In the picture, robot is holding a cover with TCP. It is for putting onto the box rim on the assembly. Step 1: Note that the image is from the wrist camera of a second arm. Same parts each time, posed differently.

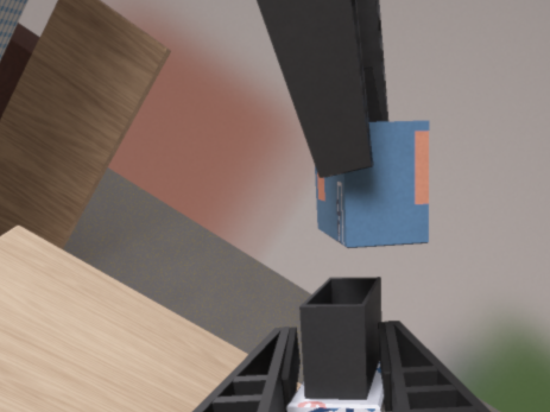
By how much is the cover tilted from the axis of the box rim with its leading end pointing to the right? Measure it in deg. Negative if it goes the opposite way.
0

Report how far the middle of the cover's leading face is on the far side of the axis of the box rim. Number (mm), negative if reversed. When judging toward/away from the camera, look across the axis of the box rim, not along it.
+3.6
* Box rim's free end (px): [344, 290]

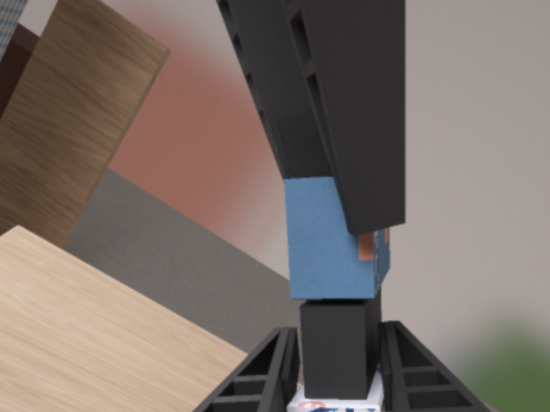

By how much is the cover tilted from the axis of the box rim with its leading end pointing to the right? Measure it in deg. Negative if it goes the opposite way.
0

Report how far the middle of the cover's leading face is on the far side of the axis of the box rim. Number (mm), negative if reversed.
+0.1
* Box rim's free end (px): [344, 290]

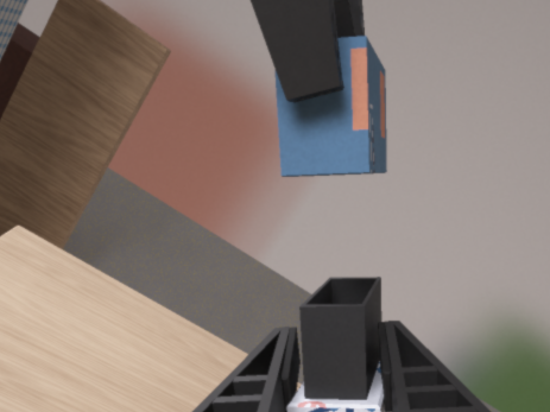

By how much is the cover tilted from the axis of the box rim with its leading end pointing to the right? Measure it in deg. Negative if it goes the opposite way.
0

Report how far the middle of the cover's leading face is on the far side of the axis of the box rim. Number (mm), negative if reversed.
0.0
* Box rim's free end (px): [344, 290]

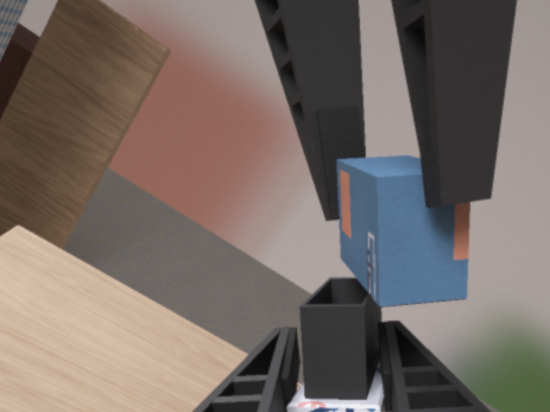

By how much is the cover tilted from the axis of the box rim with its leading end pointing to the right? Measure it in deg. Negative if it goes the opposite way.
0

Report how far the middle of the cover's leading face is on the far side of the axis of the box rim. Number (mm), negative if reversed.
-7.7
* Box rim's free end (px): [344, 290]

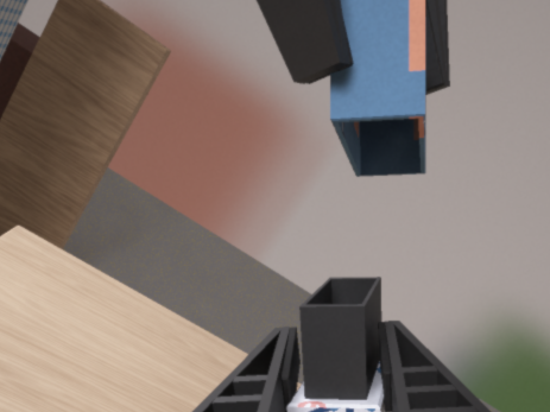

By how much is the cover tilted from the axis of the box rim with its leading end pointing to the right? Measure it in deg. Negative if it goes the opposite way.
-1

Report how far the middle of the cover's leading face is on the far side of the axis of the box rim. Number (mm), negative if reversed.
-4.7
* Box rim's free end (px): [344, 290]

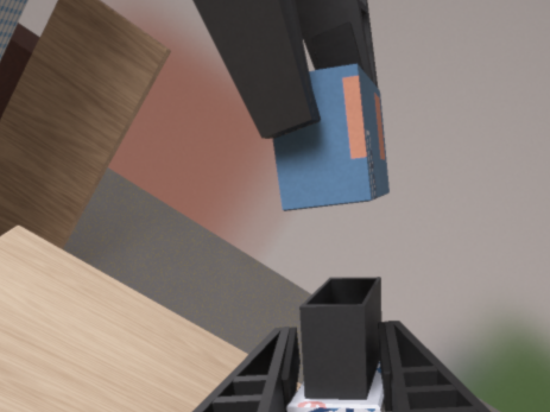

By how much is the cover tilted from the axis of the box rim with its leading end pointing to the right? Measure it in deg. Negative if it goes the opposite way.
+5

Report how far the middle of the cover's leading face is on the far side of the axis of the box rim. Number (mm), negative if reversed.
-3.3
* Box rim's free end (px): [344, 290]
